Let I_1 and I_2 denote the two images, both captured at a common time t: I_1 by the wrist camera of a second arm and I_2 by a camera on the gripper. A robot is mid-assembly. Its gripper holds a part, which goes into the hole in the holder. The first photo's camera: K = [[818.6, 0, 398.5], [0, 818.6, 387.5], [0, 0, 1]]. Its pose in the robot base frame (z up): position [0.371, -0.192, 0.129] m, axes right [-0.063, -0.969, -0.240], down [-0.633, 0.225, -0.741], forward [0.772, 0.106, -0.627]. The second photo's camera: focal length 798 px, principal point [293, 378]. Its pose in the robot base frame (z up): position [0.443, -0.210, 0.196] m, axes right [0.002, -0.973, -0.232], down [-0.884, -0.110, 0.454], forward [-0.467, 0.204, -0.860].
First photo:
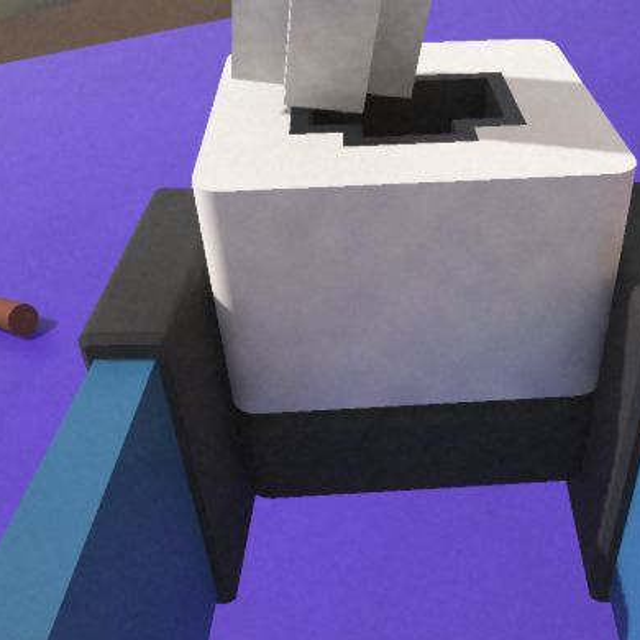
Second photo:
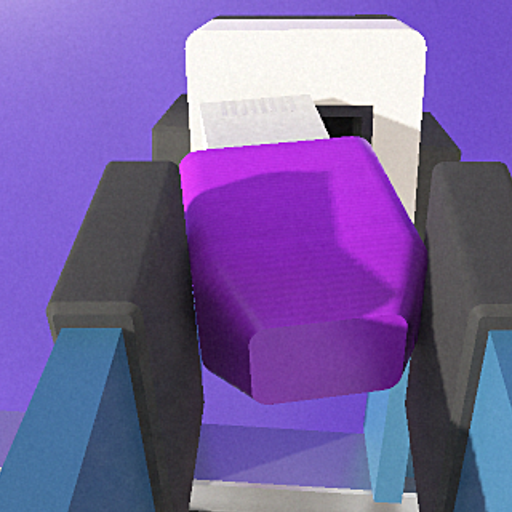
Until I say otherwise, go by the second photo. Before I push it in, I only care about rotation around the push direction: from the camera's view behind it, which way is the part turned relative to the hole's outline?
Counterclockwise
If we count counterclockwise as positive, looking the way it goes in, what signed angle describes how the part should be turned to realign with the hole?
-2°
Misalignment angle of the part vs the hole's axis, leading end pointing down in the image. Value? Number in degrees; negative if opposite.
-14
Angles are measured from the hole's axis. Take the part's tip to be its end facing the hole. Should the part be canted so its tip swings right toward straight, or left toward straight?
Right
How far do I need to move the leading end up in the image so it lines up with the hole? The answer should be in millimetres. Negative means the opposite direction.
-2.8
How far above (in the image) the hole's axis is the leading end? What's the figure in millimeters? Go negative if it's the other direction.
2.8
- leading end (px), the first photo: [321, 62]
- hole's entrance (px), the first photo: [402, 101]
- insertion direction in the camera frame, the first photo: [0.02, 0.77, 0.63]
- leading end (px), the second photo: [255, 127]
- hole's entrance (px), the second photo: [305, 150]
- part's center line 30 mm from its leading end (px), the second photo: [306, 290]
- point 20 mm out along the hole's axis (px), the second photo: [306, 199]
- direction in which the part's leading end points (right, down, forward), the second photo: [-0.17, -0.66, 0.73]
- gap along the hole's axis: 1.8 mm
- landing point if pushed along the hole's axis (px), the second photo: [256, 124]
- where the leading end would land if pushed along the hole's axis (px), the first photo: [323, 89]
